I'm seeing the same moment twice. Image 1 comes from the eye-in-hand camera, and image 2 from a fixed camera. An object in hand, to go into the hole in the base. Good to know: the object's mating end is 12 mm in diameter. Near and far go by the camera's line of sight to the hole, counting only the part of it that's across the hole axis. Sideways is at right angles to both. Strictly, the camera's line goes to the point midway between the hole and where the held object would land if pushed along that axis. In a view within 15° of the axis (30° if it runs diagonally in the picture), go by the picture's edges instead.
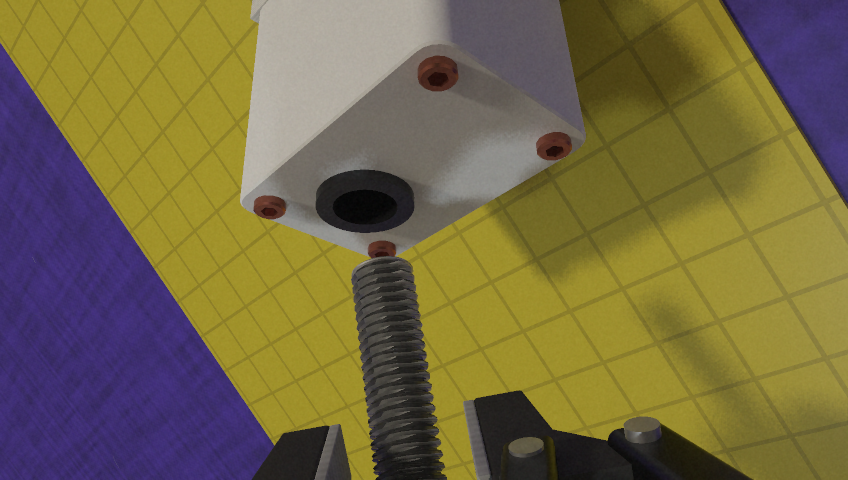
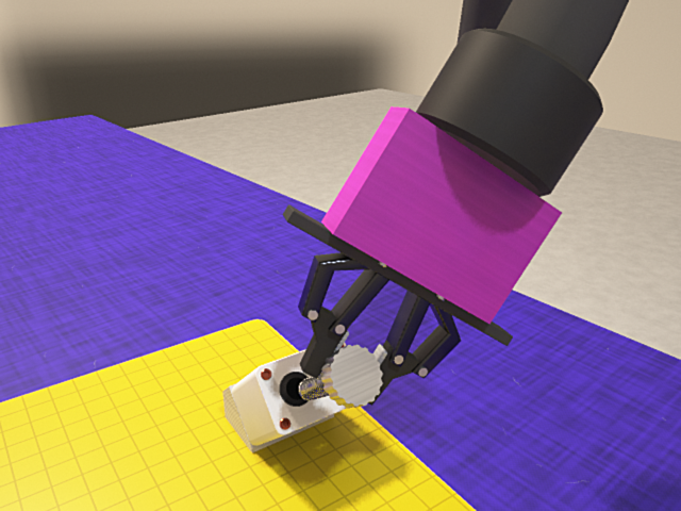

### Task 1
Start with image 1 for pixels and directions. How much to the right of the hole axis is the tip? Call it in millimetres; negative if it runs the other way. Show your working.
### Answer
Tip at (381, 270), hole at (365, 207)
Gap along the axis ≈ 12.9 mm
Pushed straight in, it lands at (381, 212)
Its miss has a component of 15.7 px to the right
Scale that way ≈ 5.1 px/mm
Offset = 15.7 / 5.1 = 3.1 mm
So: 3.1
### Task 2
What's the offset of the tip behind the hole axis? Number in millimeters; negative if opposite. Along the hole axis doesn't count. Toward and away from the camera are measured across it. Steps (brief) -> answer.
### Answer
Image 1: tip at (381, 270), hole at (365, 207)
Image 2: tip at (308, 389), hole at (296, 388)
Let g be the gap along the axis, d the offset away from image 1's camera, and s the offset to the right in image 1
s ≈ 3.1 mm
In image 1 it looks 11.8 mm out along the axis: 0.84 g + 0.54 d - 0.01 s = 11.8
In image 2 it looks 5.1 mm out along the axis: 0.39 g - 0.78 d + 0.49 s = 5.1
Solving: g = 12.9 mm, d = 1.9 mm
So: 1.9
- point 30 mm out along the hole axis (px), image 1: (365, 353)
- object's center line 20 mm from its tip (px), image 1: (395, 370)
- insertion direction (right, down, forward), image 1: [-0.05, -0.87, 0.50]
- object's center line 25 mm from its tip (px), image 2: (330, 382)
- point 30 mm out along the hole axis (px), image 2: (316, 377)
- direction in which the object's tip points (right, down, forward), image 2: [-0.48, 0.32, 0.81]
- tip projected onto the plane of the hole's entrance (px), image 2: (300, 394)
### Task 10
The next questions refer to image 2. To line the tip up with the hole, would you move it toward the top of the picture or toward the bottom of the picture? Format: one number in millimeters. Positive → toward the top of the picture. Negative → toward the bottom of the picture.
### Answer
3.5
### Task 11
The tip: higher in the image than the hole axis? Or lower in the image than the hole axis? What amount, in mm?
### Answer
lower, 3.5 mm
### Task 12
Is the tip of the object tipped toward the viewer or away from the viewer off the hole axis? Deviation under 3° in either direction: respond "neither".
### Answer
toward
